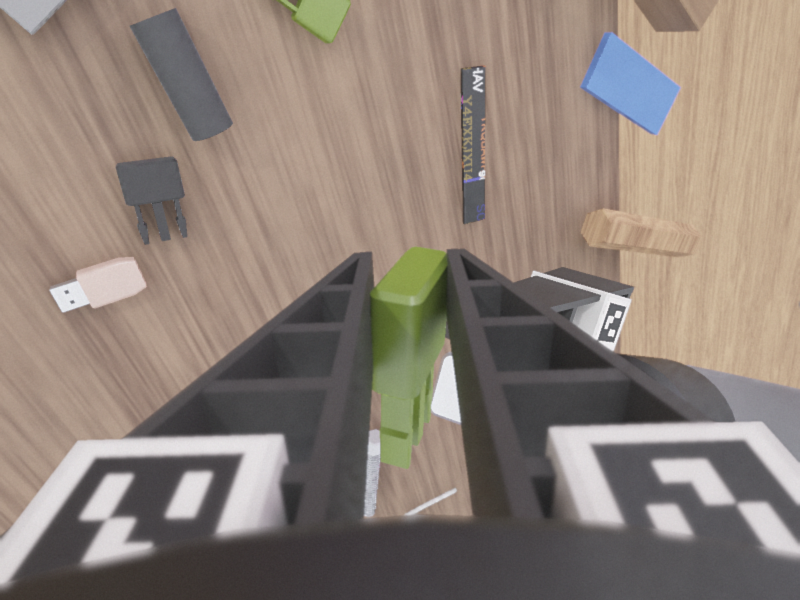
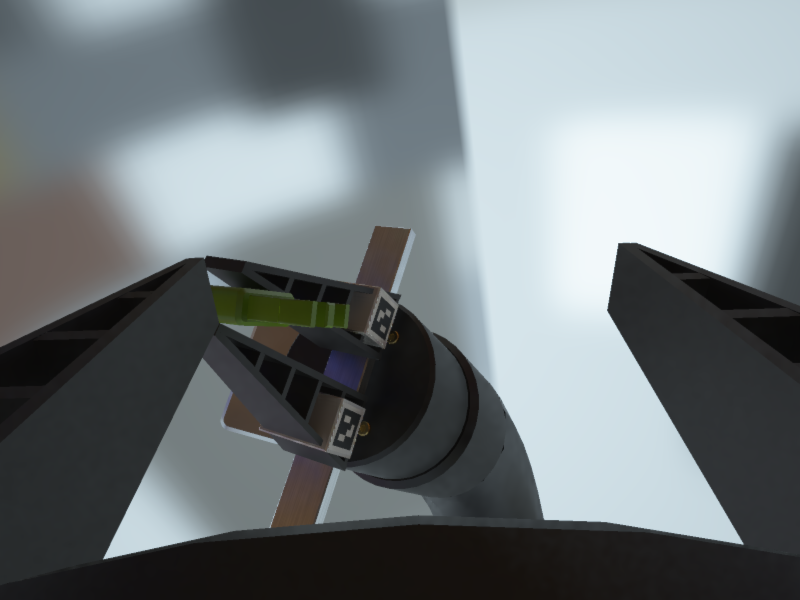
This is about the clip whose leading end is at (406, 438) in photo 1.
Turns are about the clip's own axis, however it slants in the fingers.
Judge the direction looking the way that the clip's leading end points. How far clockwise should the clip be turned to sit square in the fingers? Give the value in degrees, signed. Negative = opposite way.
-19

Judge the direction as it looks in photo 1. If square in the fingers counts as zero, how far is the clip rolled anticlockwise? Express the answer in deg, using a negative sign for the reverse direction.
-19

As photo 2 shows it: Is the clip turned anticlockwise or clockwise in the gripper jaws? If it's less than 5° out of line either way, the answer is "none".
Anticlockwise

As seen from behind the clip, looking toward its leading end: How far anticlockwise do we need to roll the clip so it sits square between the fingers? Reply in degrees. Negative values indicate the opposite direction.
19
